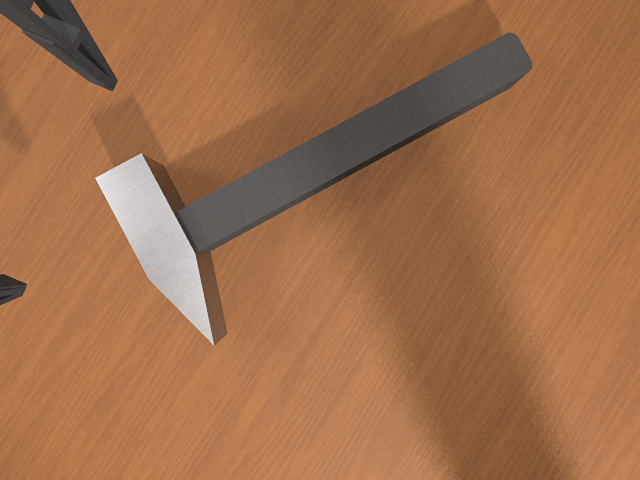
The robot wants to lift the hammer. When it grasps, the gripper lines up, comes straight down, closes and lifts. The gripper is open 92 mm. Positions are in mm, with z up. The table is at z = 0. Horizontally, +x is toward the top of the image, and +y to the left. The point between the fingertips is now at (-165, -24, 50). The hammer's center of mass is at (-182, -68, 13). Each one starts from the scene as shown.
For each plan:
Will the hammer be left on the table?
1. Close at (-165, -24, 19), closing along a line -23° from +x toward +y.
Yes.
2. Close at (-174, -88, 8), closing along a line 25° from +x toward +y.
No.
